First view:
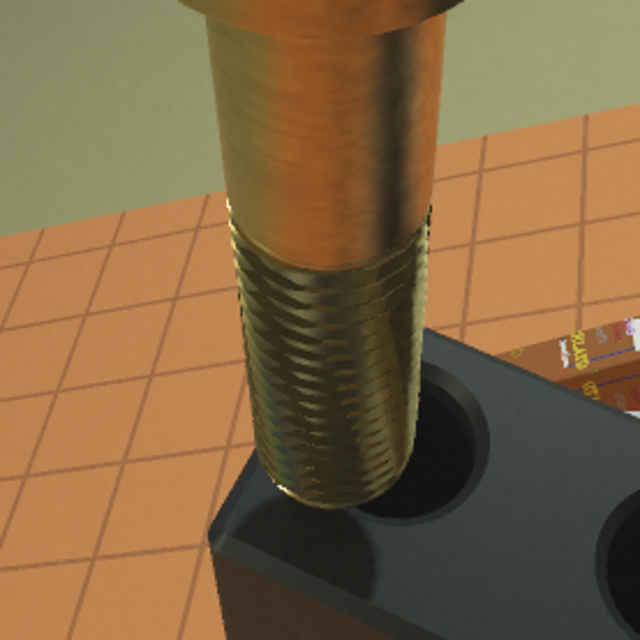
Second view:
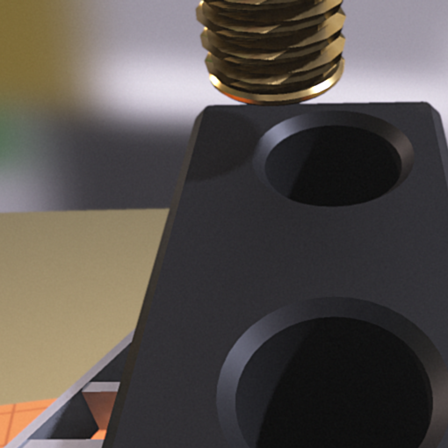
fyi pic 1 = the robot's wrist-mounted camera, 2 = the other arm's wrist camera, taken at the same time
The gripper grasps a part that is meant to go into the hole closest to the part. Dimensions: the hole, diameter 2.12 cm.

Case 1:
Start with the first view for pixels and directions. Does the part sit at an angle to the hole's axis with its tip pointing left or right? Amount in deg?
0.8 deg right
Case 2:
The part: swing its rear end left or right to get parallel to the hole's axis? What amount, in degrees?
0.8 deg right
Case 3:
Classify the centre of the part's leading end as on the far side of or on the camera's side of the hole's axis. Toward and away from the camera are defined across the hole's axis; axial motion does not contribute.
Camera's side
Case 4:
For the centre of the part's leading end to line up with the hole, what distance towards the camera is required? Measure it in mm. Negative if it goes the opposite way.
-5.3
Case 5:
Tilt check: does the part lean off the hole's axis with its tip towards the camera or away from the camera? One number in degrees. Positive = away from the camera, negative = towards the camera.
-0.5
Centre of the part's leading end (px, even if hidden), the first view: (334, 439)
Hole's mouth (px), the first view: (397, 438)
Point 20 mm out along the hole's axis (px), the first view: (403, 367)
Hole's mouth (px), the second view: (333, 154)
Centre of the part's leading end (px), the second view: (277, 73)
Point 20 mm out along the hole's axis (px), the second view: (331, 15)
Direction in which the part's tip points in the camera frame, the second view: [0.02, 0.64, 0.77]
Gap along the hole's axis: 10.0 mm
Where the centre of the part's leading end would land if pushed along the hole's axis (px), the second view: (282, 135)
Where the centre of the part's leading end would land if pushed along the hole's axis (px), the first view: (334, 472)
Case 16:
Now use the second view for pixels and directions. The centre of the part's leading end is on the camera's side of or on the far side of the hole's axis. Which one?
Far side
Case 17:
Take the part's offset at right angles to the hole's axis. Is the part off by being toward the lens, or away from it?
Away from the lens, 5.7 mm.
